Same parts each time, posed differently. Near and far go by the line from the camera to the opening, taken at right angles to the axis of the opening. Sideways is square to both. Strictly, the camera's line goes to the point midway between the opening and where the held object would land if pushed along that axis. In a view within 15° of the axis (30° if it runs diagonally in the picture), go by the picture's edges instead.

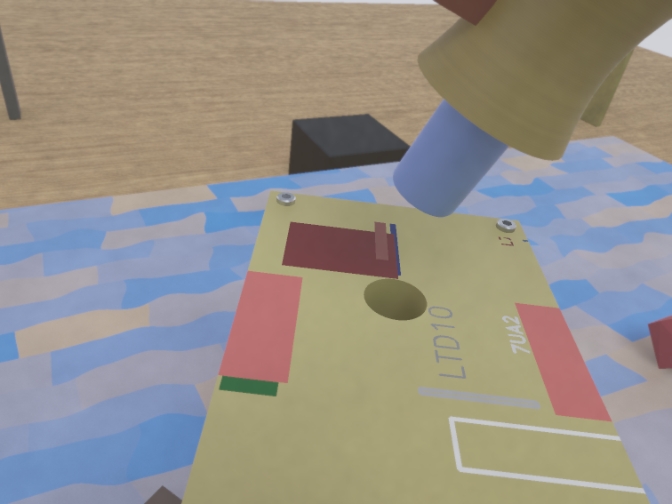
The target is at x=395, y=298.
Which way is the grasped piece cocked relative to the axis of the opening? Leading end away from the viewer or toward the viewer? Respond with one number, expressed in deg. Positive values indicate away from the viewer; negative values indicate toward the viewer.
1
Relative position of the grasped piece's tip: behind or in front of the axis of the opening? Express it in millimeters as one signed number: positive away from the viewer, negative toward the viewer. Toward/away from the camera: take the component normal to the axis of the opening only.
0.0
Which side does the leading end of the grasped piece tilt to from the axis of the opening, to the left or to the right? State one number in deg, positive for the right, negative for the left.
-21
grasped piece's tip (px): x=422, y=192
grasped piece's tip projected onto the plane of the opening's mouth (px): x=395, y=298

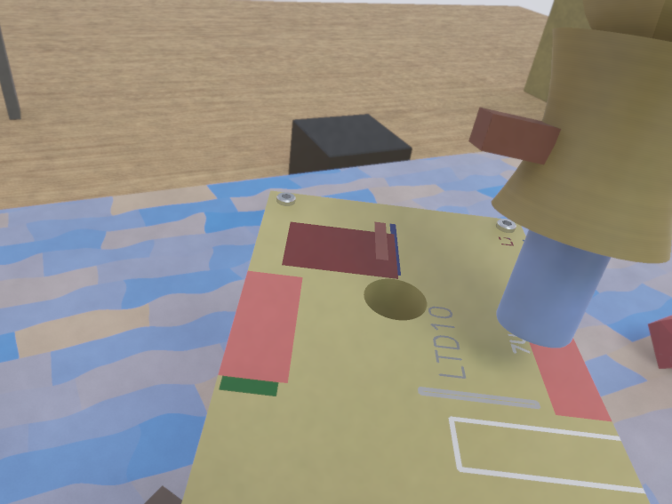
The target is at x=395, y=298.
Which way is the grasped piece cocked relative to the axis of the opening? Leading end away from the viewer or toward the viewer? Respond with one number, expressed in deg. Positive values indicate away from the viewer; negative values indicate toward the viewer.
-14
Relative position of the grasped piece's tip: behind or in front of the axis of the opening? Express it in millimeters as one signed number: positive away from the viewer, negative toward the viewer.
-7.6
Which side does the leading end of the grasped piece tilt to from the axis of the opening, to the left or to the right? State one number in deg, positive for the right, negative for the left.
0
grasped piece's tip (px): x=531, y=327
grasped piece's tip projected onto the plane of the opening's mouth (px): x=514, y=364

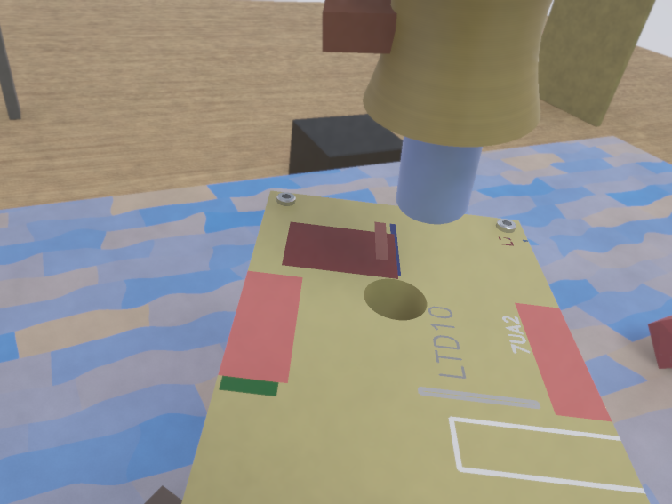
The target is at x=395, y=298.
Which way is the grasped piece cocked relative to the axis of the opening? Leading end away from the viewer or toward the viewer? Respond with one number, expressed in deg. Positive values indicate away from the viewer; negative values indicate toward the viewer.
7
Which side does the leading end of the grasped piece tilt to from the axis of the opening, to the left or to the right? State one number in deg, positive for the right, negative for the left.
4
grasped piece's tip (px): x=431, y=203
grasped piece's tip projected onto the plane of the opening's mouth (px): x=405, y=299

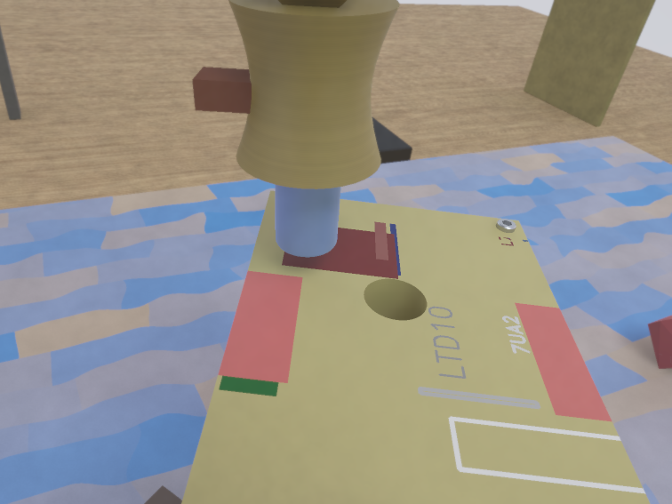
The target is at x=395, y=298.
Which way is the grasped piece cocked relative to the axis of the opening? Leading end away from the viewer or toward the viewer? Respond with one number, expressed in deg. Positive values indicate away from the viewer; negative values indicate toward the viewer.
0
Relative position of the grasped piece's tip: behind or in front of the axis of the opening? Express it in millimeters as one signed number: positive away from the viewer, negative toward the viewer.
6.4
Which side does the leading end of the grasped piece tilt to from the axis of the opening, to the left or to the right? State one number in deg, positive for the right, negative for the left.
4
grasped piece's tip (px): x=306, y=240
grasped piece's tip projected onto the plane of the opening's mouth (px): x=303, y=266

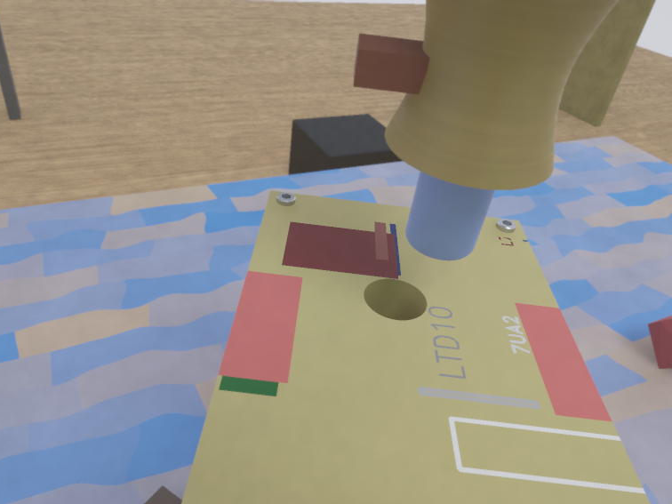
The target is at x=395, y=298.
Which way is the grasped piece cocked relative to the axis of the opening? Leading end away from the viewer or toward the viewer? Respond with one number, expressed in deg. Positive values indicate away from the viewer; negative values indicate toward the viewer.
3
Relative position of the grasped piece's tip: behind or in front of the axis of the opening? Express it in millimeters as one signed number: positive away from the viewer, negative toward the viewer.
-0.6
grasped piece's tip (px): x=439, y=239
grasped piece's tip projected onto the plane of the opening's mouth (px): x=419, y=306

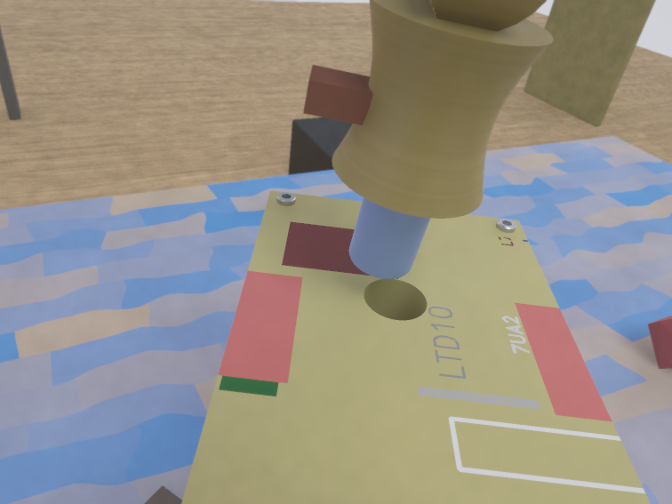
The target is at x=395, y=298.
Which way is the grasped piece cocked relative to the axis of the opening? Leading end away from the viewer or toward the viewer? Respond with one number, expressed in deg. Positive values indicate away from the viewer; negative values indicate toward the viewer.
1
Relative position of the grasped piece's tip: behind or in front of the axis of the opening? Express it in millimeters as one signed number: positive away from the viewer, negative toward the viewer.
0.3
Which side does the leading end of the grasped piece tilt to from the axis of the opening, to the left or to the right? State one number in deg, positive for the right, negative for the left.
-5
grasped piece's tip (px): x=380, y=259
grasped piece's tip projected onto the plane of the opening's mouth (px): x=372, y=292

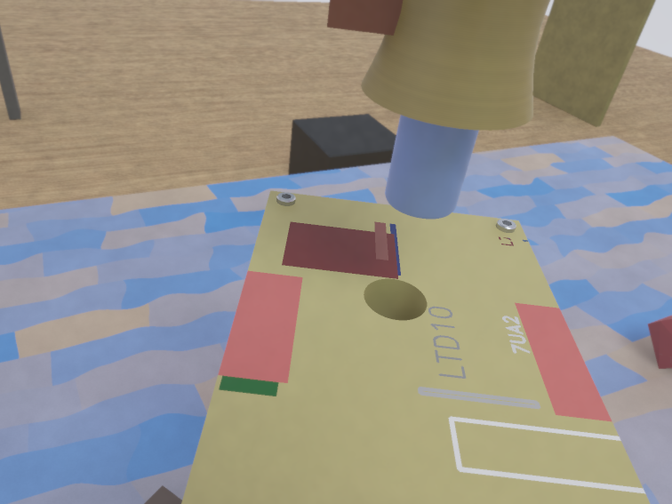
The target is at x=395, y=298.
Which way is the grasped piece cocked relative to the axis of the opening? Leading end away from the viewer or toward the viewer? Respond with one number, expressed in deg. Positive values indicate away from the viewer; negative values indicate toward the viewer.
0
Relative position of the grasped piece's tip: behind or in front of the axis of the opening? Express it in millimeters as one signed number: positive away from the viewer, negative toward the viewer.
0.0
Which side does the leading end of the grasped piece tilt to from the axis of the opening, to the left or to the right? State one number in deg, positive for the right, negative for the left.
0
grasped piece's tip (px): x=419, y=201
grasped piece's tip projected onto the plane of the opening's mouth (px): x=395, y=298

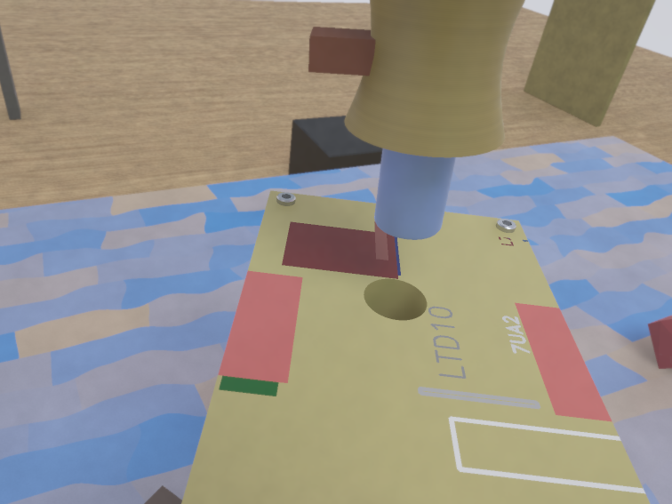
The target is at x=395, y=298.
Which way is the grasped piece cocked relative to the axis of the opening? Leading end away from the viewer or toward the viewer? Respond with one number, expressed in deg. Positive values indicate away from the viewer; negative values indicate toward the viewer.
-1
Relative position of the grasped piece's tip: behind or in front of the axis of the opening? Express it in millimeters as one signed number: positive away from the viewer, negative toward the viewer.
3.2
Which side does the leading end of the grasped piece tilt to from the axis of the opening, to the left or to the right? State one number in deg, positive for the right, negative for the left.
4
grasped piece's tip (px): x=407, y=223
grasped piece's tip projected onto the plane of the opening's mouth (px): x=391, y=289
